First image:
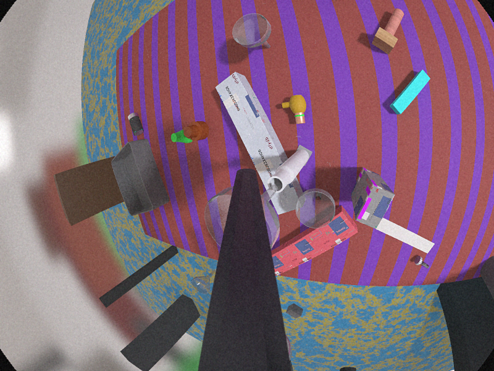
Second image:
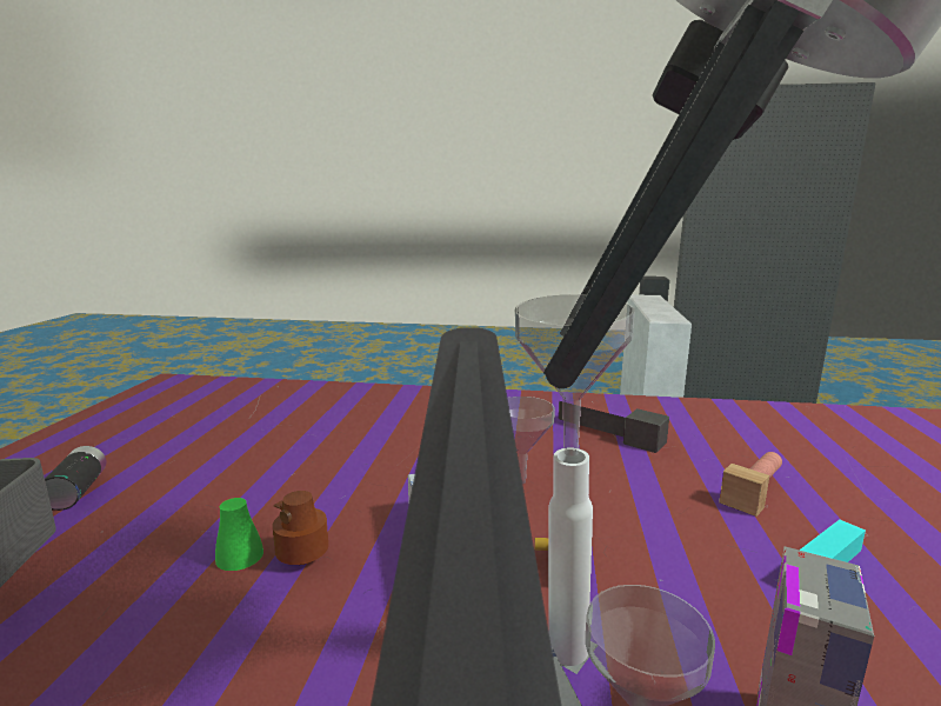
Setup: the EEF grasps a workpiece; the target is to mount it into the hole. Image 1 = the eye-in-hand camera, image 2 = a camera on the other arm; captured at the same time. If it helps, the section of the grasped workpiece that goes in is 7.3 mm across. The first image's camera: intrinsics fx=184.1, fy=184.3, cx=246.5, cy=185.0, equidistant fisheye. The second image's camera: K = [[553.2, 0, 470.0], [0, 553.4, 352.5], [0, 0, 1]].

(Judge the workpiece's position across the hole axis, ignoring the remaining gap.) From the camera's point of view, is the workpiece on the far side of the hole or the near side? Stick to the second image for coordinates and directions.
The near side
